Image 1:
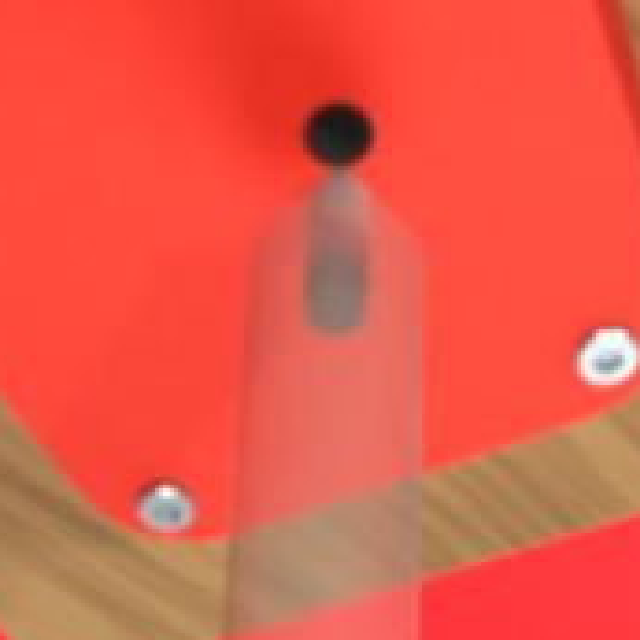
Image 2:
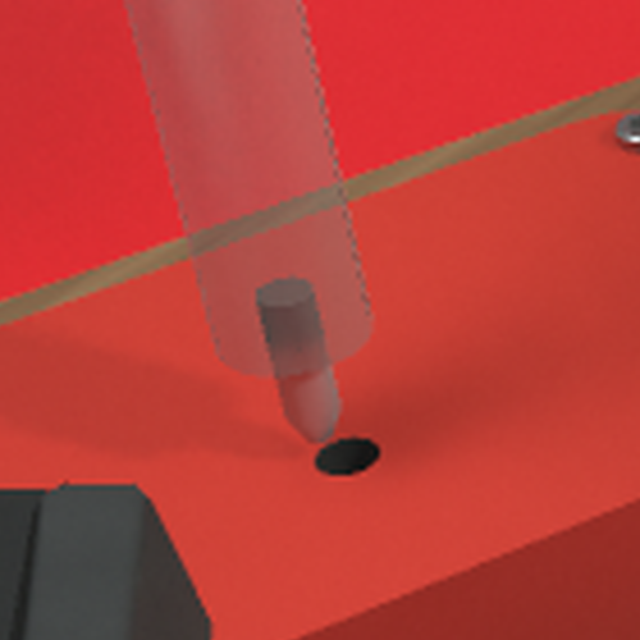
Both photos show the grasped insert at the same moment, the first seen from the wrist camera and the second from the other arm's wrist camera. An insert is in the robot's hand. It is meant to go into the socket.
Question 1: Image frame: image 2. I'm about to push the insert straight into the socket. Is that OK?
Not yet. Tilt the insert's rear end 2 degrees towards the camera, pivoting on its leading end. Move the insert 1.4 mm right. Then slide it straight in.
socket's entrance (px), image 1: (338, 135)
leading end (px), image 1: (340, 180)
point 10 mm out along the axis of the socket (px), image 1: (339, 261)
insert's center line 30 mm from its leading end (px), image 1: (321, 596)
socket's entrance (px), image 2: (347, 456)
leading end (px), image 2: (319, 436)
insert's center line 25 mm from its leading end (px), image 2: (230, 69)
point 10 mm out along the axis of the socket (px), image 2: (314, 321)
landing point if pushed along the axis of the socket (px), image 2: (325, 460)
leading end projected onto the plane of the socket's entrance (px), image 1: (340, 158)
